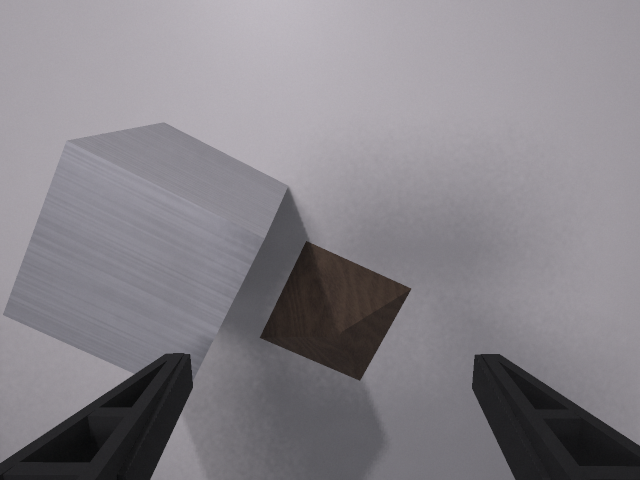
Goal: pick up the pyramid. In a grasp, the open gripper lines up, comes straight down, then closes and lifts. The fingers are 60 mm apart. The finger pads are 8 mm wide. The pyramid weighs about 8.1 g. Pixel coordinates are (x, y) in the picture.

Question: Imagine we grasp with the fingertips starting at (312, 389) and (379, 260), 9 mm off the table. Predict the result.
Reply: It slips out of the fingers as they lift.
